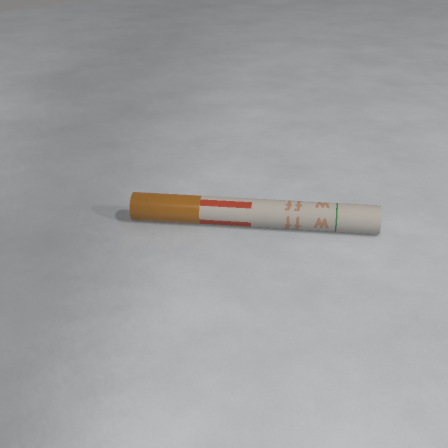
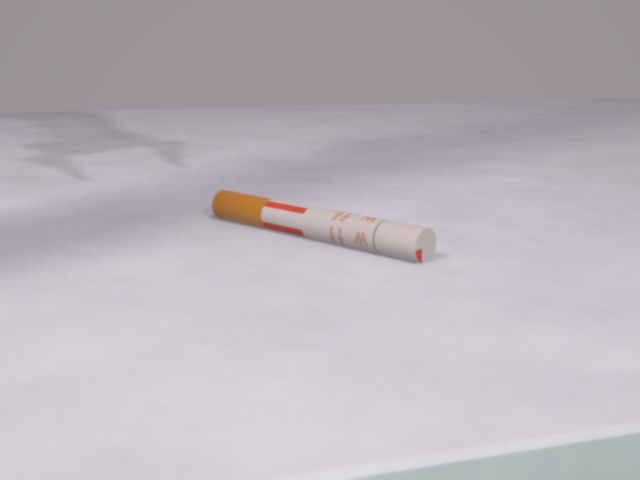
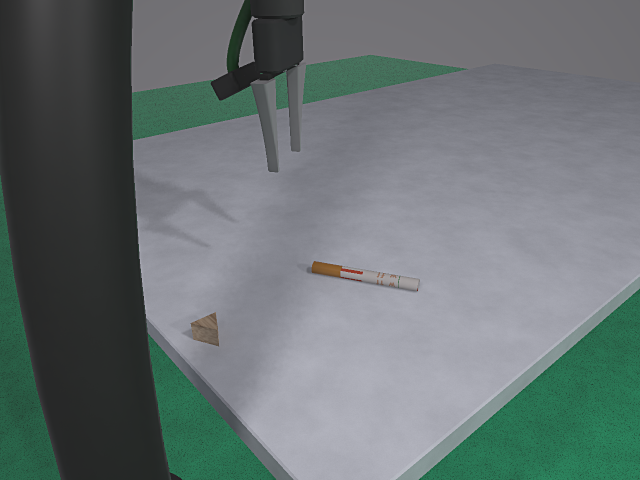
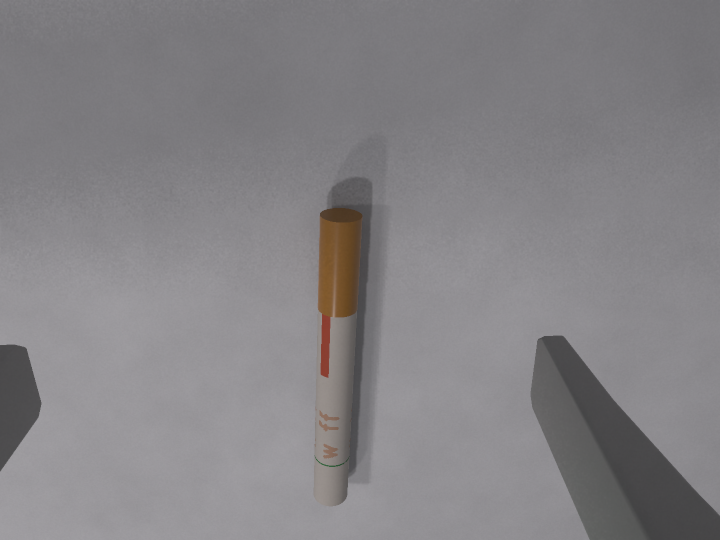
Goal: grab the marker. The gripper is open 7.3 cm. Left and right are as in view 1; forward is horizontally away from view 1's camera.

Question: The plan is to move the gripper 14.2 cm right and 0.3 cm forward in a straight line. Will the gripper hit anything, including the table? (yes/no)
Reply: no
